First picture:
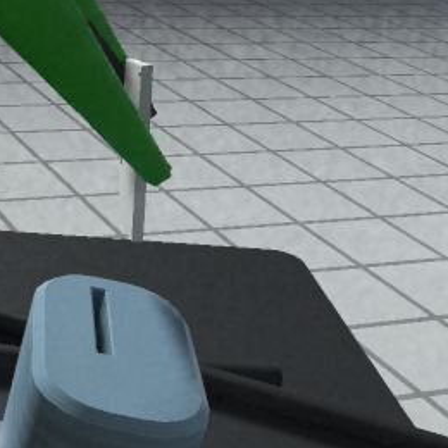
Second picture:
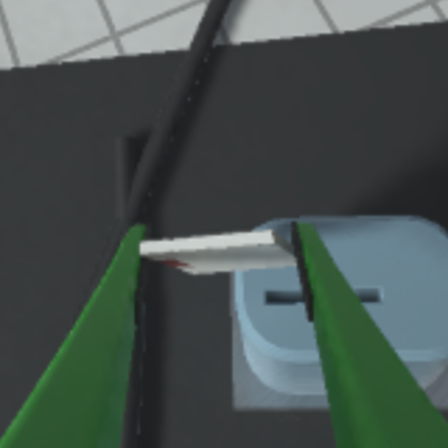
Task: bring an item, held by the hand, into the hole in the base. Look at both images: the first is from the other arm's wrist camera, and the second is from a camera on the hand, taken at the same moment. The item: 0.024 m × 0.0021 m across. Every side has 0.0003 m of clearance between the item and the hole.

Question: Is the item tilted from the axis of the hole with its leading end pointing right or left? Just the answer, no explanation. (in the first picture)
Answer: right

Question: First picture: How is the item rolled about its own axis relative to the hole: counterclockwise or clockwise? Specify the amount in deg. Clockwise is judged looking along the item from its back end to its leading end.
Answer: 0.8° counterclockwise

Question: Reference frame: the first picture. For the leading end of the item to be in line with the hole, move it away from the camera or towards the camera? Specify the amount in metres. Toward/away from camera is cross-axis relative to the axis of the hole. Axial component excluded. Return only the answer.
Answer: 0.016 m towards

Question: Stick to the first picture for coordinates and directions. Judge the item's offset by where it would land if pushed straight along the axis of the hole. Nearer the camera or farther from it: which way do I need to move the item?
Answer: Nearer the camera.

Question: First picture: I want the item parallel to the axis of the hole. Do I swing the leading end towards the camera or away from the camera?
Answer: away

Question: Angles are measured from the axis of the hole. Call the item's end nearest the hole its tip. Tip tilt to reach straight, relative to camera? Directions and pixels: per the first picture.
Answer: 10.3° away from the camera.
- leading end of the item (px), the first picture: (129, 228)
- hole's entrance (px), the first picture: (101, 319)
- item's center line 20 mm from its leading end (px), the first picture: (135, 125)
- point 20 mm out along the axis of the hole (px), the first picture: (128, 221)
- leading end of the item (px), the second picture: (249, 264)
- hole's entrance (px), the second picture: (323, 295)
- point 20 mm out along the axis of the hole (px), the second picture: (327, 267)
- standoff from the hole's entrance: 0.012 m
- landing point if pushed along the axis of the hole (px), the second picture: (251, 281)
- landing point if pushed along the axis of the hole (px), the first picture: (113, 284)

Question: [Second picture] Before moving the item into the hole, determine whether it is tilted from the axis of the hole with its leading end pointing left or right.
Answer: right

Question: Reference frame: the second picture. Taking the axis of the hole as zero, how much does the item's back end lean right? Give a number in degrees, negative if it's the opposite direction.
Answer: -11.2

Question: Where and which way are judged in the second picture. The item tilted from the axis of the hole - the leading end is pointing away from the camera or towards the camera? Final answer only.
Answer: away

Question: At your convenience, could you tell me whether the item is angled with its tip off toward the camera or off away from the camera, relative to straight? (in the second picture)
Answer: Away
